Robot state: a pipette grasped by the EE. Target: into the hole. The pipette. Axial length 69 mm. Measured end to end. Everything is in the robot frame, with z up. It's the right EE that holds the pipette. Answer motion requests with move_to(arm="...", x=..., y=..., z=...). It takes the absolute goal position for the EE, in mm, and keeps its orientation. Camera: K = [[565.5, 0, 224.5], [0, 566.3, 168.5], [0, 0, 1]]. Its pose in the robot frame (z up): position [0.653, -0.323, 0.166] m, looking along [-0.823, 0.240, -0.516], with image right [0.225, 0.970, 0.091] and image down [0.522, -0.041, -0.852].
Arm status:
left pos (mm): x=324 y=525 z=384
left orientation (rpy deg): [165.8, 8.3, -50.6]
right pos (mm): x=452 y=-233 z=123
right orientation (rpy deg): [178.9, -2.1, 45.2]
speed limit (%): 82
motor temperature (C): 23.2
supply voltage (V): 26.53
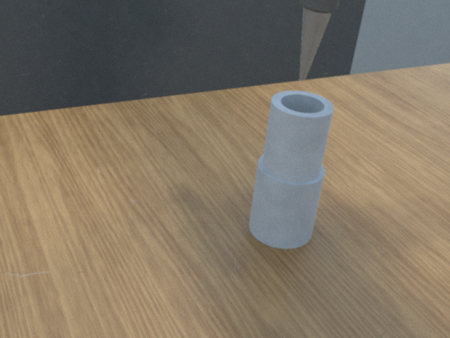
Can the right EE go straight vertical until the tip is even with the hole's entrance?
move_to(arm="right", x=452, y=-233, z=111)
